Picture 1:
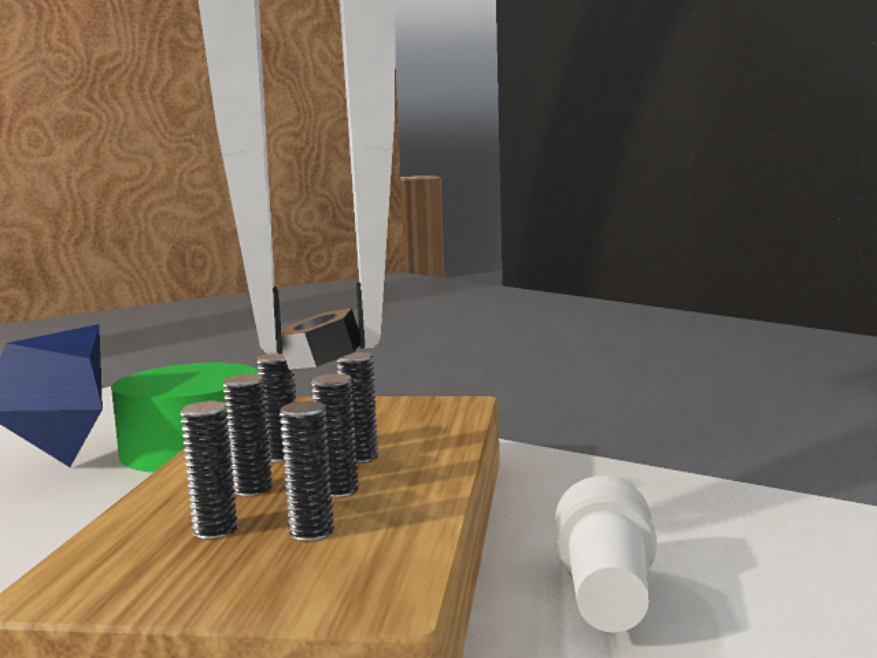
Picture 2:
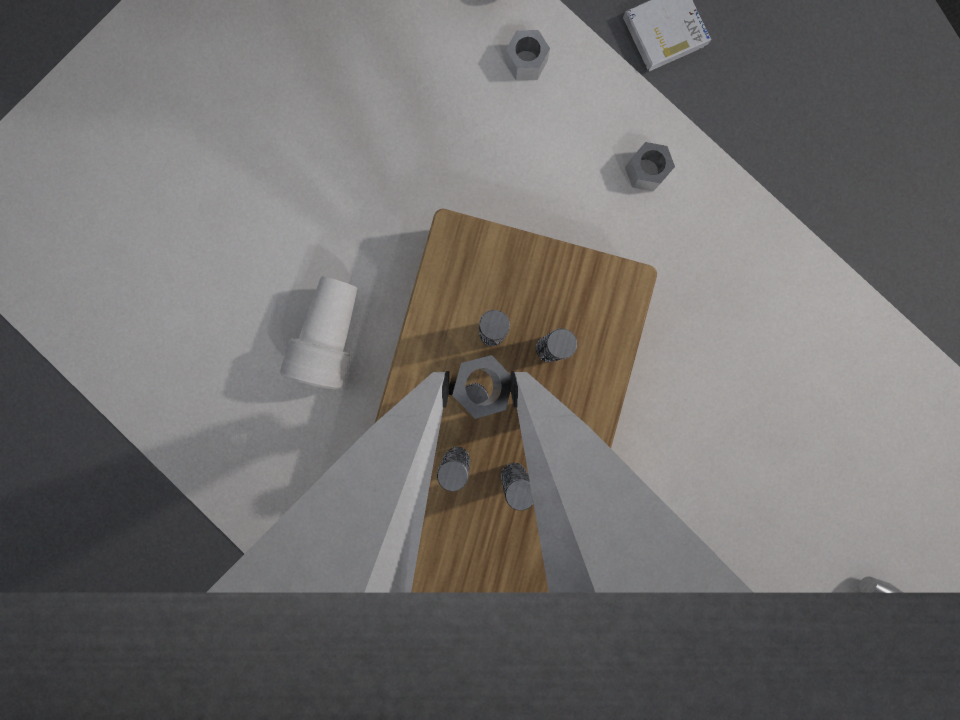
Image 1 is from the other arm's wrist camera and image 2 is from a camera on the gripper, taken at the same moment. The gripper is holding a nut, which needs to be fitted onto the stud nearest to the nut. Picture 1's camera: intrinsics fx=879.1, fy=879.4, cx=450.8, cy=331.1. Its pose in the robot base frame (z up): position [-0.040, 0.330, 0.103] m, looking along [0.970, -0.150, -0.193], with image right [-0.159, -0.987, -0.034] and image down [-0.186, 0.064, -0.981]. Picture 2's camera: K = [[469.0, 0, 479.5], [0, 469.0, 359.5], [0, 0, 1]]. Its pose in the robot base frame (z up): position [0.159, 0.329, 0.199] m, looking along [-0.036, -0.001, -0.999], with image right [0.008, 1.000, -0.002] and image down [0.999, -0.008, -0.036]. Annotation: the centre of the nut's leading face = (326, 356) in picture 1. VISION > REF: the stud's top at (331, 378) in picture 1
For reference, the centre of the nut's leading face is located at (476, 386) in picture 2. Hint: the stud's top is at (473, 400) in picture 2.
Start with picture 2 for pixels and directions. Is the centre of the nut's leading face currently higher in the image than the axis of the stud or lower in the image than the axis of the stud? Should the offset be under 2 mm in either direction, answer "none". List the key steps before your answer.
Leading end at (476, 386), stud at (473, 400)
Gap along the axis ≈ 6.5 mm
Pushed straight on, it lands at (476, 385)
Its miss has a component of 14.2 px toward the top of the picture
Scale that way ≈ 3.21 px/mm
Offset = 14.2 / 3.21 = 4.4 mm
Final answer: Higher
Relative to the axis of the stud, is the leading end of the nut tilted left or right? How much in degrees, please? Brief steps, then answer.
Leading end at (476, 386)
10 mm back along its center line: (485, 386)
If it were straight, that would be at (475, 387)
The difference has a component of 9.3 px right
At about 3.61 px/mm, that's 9.3 / 3.61 = 2.6 mm
Its tail end leans asin(2.6 / 10) = 15° that way, so its leading end points left
Final answer: 15 degrees left
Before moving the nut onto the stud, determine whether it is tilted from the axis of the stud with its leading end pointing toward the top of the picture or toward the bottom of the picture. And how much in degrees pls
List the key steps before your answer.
Leading end at (476, 386)
10 mm back along its center line: (485, 386)
If it were straight, that would be at (475, 387)
The difference has a component of 0.1 px toward the top of the picture
At about 3.61 px/mm, that's 0.1 / 3.61 = 0.0 mm
Its tail end leans asin(0.0 / 10) = 0° that way
Final answer: 0 degrees
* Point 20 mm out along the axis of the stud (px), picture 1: (326, 295)
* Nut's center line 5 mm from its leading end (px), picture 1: (319, 336)
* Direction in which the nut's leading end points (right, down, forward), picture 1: [0.29, 0.93, 0.23]
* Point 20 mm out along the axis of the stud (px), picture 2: (472, 403)
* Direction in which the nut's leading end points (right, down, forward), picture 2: [-0.26, 0.04, 0.97]
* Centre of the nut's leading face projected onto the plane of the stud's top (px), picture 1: (328, 383)
